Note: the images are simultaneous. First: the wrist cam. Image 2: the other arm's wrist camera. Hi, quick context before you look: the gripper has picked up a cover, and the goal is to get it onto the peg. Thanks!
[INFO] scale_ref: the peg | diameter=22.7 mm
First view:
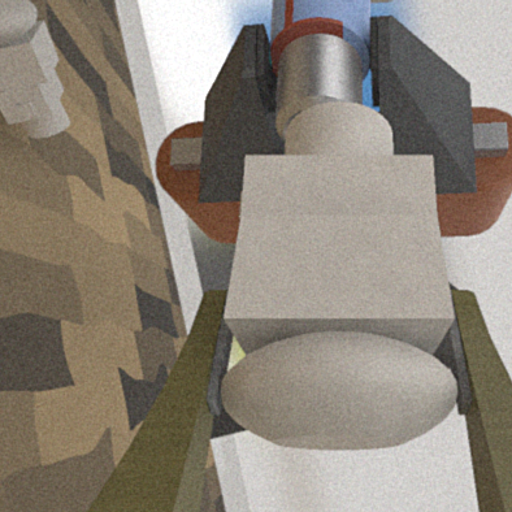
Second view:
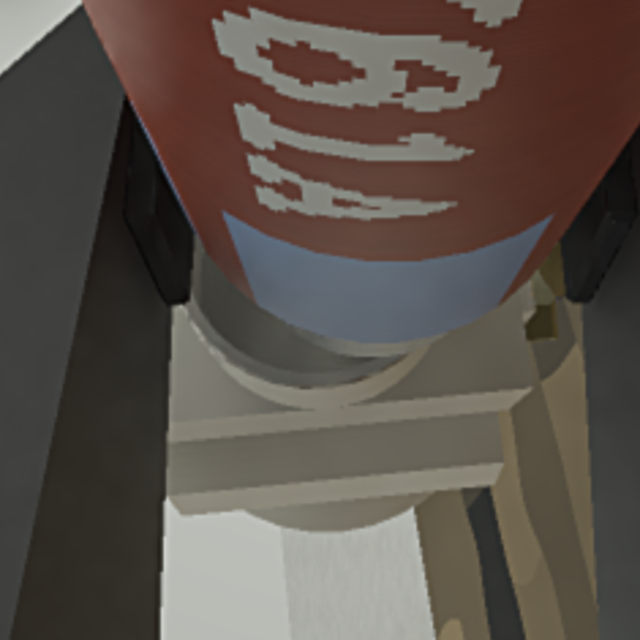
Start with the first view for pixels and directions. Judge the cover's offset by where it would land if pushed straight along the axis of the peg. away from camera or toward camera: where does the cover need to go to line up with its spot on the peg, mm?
away from camera, 1 mm

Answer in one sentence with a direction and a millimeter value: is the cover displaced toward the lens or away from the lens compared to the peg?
It is displaced 1 mm toward the lens.

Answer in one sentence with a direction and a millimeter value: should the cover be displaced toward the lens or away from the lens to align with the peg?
It should be displaced 1 mm away from the lens.

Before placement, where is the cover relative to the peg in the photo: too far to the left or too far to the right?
It's too far to the right.

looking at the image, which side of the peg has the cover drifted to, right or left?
right
